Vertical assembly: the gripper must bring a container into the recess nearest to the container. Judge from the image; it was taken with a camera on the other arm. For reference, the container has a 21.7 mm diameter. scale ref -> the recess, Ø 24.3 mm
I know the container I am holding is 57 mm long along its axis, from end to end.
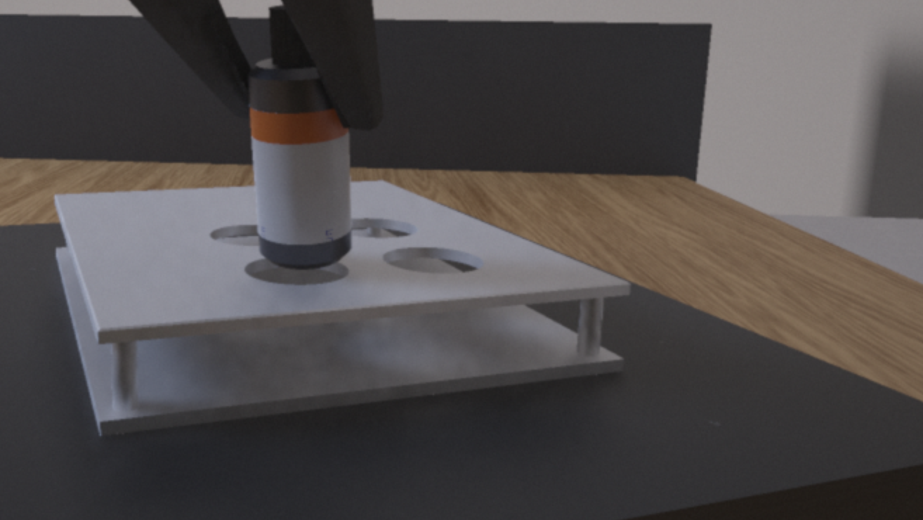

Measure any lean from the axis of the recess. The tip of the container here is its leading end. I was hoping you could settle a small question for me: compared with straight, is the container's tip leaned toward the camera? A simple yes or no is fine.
No
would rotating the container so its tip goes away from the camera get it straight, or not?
no
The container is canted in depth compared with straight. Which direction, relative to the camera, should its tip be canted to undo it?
Toward the camera
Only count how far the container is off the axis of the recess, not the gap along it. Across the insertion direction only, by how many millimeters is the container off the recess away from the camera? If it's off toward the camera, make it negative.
+3.0 mm
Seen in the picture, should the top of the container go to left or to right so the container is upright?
right
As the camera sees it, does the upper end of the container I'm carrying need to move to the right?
Yes
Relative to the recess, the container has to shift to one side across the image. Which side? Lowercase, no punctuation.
left
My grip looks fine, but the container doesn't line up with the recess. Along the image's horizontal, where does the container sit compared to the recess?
To the right of it.
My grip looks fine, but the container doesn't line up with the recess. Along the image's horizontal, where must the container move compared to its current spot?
To the left of it.
